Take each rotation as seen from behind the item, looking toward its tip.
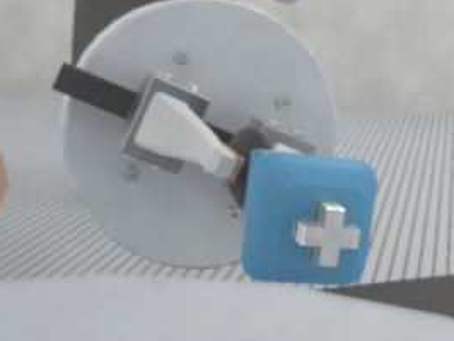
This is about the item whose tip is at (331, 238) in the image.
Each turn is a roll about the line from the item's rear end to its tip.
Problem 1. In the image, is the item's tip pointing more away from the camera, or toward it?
toward
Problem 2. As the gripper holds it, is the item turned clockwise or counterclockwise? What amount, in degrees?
clockwise, 17 degrees
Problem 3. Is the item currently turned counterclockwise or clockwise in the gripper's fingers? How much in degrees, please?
clockwise, 17 degrees
